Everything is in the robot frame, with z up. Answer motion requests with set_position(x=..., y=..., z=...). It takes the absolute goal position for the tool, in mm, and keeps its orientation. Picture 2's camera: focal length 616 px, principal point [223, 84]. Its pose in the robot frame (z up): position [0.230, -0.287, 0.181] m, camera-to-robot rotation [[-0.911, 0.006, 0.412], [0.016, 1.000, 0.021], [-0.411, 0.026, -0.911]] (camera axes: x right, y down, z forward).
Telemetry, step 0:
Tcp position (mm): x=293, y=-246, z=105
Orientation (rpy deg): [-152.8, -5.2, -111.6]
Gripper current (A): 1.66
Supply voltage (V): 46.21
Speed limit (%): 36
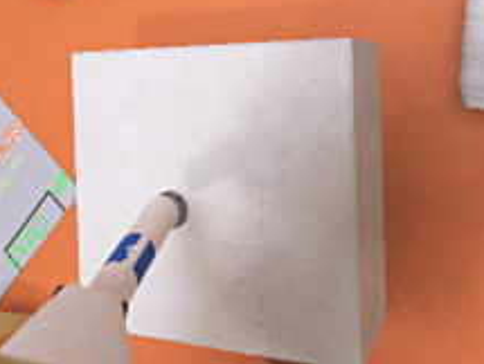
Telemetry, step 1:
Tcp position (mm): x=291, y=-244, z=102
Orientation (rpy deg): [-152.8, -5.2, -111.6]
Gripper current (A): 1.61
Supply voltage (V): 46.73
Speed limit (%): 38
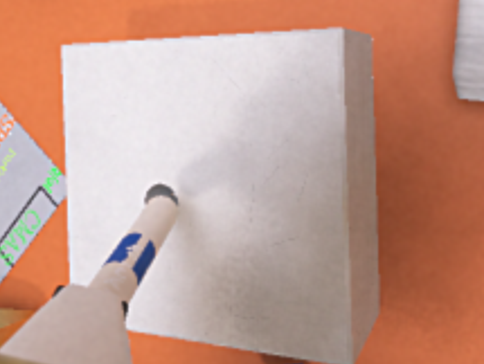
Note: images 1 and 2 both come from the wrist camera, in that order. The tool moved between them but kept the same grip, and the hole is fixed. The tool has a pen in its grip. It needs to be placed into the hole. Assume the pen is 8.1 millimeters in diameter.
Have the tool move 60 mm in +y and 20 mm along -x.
set_position(x=271, y=-184, z=102)
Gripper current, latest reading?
1.61 A
